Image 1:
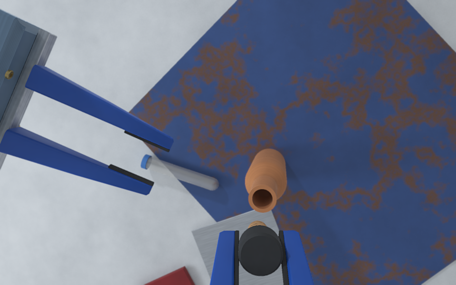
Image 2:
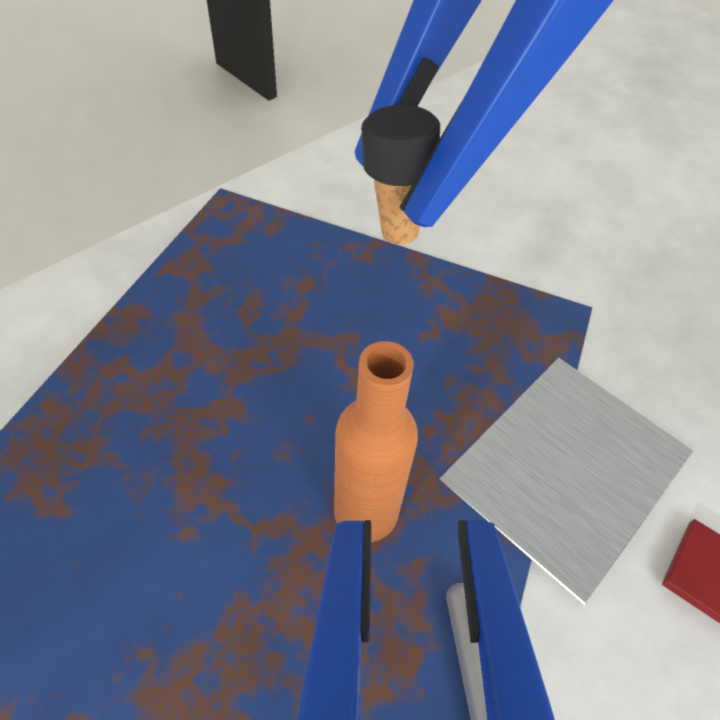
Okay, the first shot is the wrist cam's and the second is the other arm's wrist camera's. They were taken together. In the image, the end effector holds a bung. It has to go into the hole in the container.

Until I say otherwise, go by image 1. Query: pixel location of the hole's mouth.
(262, 199)
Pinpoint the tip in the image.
(257, 230)
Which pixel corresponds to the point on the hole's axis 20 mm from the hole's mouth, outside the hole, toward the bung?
(260, 208)
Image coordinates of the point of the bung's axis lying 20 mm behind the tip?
(259, 245)
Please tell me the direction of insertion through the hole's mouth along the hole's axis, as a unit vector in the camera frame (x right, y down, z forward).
[0.15, -0.11, 0.98]
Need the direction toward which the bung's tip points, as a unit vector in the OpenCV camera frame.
[0.04, -0.06, 1.00]
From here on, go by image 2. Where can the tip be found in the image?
(400, 232)
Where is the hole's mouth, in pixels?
(386, 362)
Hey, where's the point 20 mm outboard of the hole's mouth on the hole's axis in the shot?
(391, 325)
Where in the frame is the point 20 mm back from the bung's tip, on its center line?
(400, 164)
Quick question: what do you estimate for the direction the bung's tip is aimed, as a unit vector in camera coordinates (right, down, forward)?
[0.04, 0.64, 0.76]
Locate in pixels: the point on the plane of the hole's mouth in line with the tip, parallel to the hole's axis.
(383, 361)
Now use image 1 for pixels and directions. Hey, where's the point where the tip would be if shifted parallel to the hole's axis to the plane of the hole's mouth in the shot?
(263, 198)
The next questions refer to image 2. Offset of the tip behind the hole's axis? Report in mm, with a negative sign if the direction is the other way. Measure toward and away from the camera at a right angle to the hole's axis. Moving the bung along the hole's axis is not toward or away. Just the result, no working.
0.4
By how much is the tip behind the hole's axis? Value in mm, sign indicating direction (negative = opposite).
0.4
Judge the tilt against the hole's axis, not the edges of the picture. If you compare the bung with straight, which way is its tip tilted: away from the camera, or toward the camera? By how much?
Toward the camera, 4 degrees
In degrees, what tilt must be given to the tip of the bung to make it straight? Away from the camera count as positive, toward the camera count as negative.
+4°
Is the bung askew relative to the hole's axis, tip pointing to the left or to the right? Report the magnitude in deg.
6 deg right
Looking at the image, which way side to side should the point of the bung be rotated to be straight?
Left
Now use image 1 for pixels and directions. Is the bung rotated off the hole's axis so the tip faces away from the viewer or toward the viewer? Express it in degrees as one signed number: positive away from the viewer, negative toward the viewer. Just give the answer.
4
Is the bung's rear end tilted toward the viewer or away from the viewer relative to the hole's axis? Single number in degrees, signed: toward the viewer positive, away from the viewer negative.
4
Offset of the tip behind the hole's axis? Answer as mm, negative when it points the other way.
-0.8
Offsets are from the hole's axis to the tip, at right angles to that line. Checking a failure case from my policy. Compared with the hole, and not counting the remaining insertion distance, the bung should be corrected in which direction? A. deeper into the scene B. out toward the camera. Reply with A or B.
A
